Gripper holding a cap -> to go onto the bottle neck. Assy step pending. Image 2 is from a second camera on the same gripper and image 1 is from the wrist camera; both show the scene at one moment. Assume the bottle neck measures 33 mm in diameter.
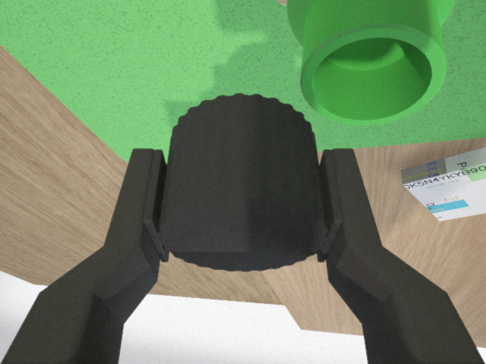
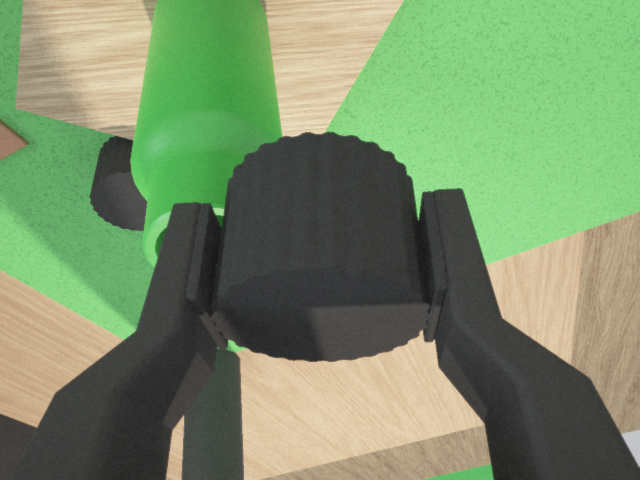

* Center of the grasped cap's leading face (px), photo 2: (320, 199)

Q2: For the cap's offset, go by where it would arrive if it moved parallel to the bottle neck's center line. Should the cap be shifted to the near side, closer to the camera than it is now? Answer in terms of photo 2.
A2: No

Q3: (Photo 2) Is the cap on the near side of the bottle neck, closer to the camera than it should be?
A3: Yes

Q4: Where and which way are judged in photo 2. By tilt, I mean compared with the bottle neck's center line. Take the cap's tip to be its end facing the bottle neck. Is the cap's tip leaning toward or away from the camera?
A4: It's leaning toward the camera.
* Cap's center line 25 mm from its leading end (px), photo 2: (320, 303)
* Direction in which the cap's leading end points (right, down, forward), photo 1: [0.00, -0.83, 0.56]
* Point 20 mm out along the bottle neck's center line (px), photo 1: (371, 153)
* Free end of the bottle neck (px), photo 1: (369, 84)
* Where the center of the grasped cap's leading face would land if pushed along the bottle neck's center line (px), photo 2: (315, 174)
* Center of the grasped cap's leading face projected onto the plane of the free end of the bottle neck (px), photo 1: (246, 124)
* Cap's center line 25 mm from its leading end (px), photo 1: (242, 226)
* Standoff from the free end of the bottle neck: 8.0 mm
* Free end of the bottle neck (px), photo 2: (210, 250)
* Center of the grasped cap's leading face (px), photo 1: (242, 146)
